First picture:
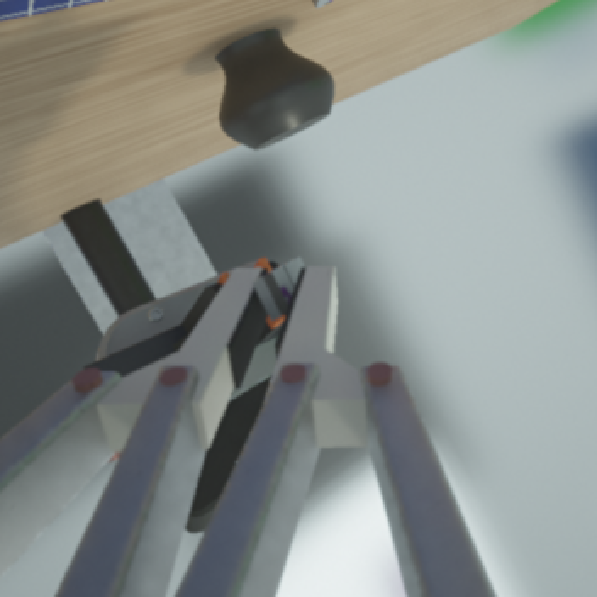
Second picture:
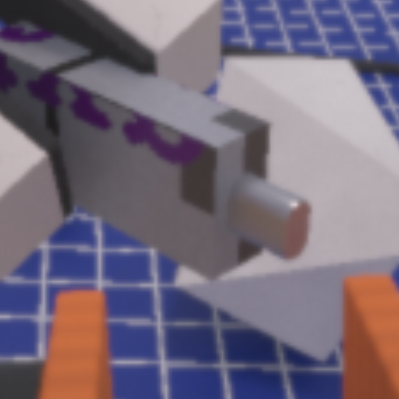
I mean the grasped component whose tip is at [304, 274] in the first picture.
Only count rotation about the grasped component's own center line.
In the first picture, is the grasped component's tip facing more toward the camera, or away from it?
away

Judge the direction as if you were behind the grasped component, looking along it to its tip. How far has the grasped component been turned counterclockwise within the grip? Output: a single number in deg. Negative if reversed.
25

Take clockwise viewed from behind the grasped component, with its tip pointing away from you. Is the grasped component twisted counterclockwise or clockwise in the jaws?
counterclockwise

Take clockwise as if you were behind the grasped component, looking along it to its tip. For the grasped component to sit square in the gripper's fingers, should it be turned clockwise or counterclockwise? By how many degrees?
25° clockwise

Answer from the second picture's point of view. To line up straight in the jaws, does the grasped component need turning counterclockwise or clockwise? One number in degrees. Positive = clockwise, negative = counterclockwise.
-25
